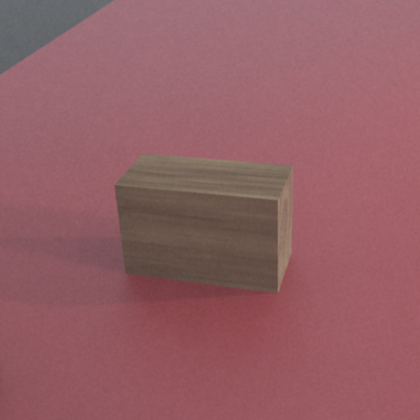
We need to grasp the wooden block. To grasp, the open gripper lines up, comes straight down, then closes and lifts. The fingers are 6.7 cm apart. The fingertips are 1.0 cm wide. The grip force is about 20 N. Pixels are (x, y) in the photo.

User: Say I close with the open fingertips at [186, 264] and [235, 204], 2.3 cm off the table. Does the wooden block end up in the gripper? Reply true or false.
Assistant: true
